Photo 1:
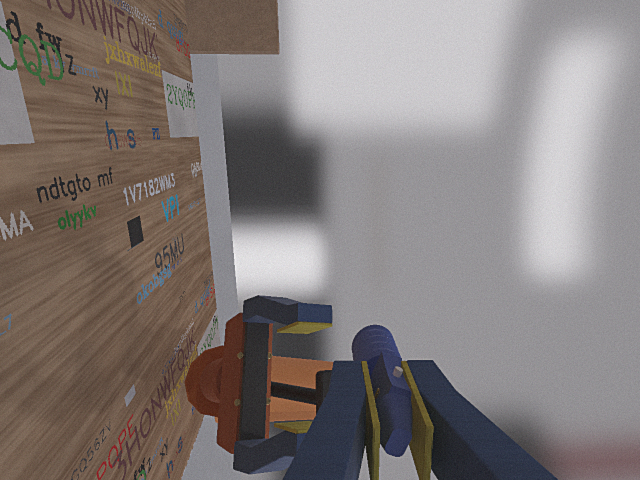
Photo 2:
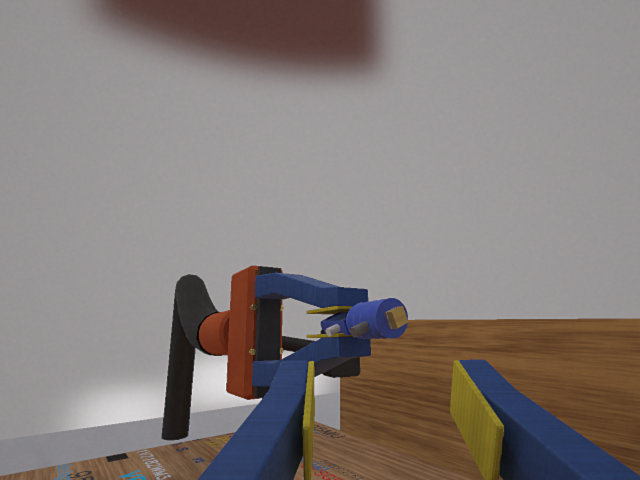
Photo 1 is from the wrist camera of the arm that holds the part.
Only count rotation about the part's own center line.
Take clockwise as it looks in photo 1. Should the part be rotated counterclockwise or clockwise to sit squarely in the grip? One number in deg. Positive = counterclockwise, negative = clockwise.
21
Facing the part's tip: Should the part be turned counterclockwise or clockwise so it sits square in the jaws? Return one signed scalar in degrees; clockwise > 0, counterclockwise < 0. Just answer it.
21
